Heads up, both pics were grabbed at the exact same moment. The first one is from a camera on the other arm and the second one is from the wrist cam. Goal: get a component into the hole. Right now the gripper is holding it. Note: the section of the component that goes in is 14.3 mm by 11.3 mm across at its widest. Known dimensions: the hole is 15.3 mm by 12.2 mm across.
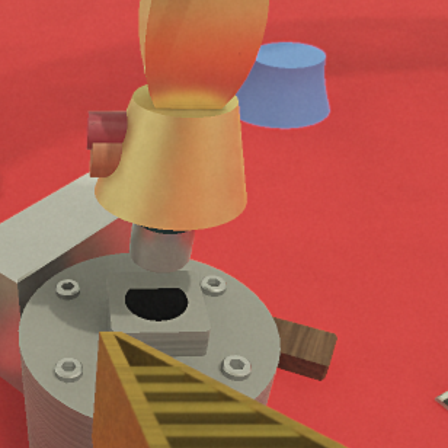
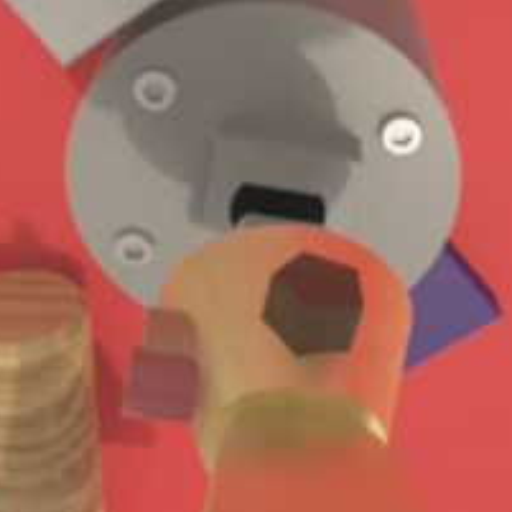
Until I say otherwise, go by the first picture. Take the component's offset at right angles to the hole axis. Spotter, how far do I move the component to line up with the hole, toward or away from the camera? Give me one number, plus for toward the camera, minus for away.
+3 mm

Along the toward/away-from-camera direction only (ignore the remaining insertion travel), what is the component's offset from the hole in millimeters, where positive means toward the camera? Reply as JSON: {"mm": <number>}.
{"mm": -3}

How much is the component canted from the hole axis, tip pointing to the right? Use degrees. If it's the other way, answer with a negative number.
-3

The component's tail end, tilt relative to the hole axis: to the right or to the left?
Right
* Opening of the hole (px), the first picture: (156, 300)
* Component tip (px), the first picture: (159, 255)
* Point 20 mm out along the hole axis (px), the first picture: (162, 233)
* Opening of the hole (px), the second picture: (277, 213)
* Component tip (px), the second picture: (280, 242)
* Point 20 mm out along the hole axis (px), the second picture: (274, 292)
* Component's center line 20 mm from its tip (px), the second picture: (286, 334)
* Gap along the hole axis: 12 mm
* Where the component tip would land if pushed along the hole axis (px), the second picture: (282, 198)
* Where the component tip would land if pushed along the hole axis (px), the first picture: (155, 293)

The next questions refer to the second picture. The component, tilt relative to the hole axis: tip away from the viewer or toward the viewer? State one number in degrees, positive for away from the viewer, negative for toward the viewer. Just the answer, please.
0

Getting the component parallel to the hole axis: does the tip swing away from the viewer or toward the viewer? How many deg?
0°
